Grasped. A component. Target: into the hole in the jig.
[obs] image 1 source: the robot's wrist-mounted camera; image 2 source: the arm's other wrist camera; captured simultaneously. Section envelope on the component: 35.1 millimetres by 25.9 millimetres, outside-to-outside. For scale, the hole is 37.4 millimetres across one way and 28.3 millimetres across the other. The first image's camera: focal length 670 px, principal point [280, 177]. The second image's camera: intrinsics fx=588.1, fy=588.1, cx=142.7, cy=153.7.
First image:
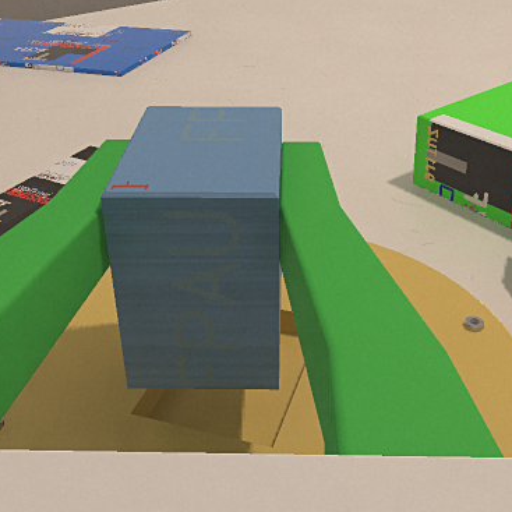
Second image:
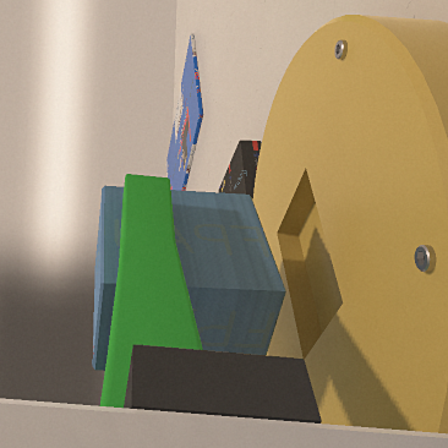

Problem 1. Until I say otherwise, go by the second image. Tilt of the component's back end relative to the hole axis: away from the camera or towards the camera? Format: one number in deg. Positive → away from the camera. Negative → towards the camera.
-1
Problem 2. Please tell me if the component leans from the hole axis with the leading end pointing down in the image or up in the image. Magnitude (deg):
1° down
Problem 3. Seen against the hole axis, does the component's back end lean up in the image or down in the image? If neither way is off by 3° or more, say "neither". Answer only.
neither
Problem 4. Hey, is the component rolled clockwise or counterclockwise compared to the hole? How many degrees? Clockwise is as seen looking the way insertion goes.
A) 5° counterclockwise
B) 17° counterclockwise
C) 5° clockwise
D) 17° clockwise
B
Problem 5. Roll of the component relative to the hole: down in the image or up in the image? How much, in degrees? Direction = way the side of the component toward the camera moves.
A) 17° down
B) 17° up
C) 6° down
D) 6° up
B
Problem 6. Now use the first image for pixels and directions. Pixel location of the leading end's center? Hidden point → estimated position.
[213, 324]
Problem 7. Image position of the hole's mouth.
[235, 361]
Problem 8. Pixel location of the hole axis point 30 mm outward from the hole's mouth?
[226, 237]
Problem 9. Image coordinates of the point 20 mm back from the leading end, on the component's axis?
[208, 237]
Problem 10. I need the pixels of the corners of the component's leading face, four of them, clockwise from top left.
[165, 272], [278, 273], [275, 389], [132, 388]
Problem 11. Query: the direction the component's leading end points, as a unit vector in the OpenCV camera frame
[0.00, 0.89, 0.46]
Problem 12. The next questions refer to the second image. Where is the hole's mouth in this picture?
[304, 262]
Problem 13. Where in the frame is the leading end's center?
[256, 279]
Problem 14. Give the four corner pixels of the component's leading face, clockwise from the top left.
[251, 197], [286, 291], [261, 371], [234, 270]
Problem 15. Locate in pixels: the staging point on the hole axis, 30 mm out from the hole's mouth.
[184, 258]
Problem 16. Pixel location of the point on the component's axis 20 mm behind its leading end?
[175, 275]
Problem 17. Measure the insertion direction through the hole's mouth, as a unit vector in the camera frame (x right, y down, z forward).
[1.00, 0.05, 0.08]
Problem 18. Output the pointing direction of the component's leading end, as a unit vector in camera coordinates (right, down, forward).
[0.99, 0.07, 0.10]
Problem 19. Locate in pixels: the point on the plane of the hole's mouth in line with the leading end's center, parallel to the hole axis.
[305, 281]
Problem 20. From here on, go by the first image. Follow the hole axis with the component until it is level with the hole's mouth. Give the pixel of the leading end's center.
[218, 372]
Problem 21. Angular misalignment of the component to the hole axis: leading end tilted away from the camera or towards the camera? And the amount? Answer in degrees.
1° away
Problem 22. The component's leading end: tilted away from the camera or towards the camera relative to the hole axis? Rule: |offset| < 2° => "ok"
ok
